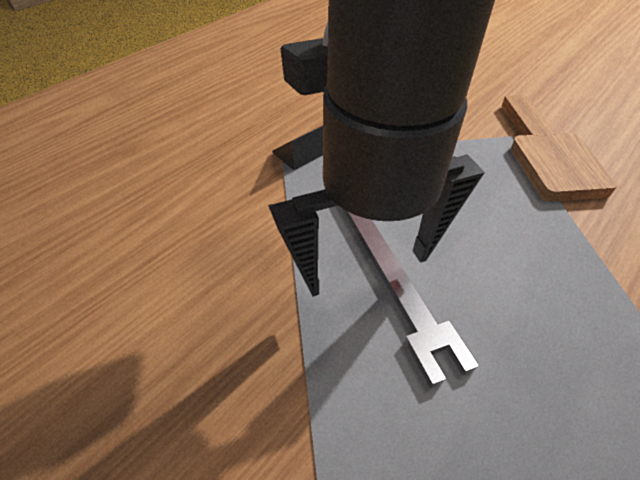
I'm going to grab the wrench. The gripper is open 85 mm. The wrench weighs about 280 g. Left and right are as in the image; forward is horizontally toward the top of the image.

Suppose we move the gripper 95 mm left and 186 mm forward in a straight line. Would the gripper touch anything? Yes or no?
Yes
